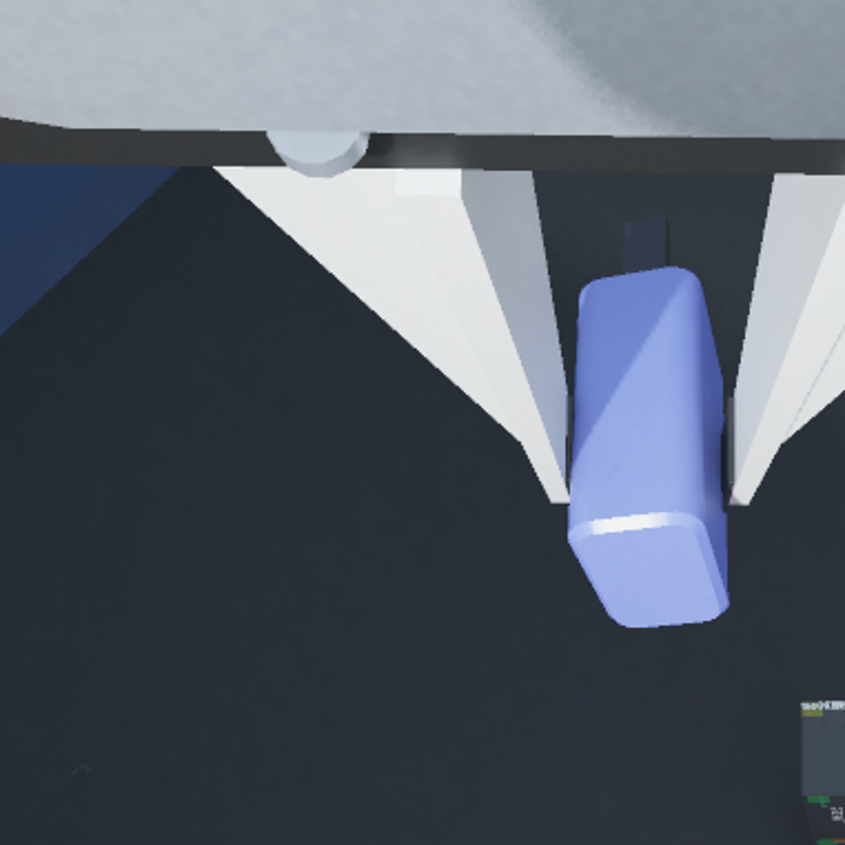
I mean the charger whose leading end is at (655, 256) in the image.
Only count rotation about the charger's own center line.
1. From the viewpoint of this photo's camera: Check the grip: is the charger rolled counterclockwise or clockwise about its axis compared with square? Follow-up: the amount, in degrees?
13 degrees counterclockwise
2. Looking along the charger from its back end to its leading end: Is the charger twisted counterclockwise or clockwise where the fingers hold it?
counterclockwise
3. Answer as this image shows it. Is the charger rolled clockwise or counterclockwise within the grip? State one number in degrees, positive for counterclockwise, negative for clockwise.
13
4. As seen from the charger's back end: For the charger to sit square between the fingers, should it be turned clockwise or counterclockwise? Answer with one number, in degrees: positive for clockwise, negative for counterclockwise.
13
